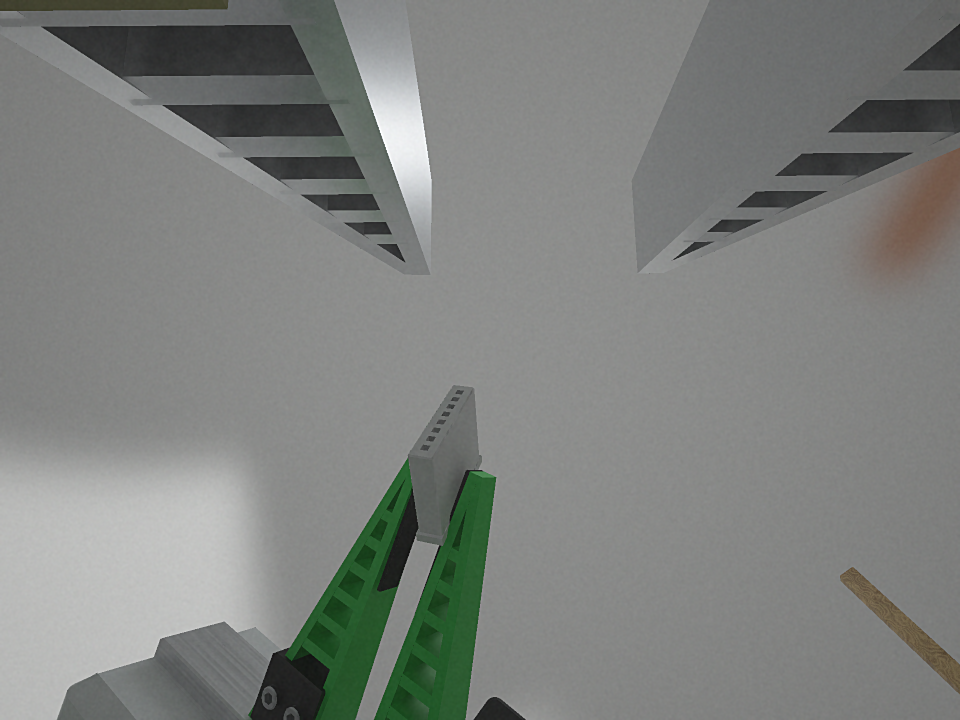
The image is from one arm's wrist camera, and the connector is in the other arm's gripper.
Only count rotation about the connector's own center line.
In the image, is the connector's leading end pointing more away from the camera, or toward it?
Toward
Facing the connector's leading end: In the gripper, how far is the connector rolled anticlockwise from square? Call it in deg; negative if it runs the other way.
+18
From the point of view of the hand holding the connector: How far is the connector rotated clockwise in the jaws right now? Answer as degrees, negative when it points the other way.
+18
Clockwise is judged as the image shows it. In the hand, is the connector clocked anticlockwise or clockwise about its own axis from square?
Anticlockwise
